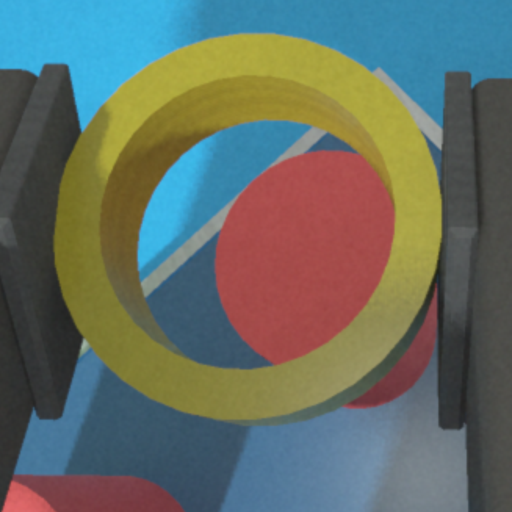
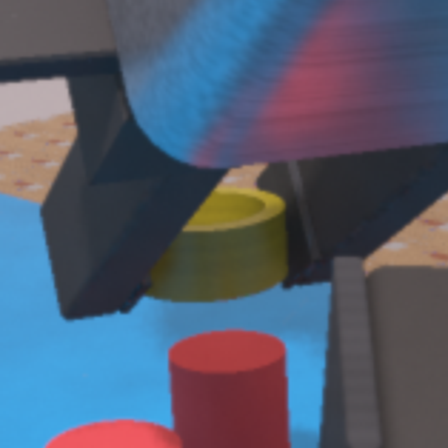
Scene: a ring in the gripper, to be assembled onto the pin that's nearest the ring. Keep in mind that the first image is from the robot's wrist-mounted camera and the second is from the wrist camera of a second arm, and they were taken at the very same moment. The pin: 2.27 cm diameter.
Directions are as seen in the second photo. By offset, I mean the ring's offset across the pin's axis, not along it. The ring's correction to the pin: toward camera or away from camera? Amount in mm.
Away from camera, 2.8 mm.
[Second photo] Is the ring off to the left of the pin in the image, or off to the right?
It's off to the left.
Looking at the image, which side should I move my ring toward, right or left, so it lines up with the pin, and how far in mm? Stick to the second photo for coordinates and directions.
Right, 3.1 mm
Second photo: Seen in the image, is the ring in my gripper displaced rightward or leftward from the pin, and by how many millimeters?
Leftward, 3.1 mm
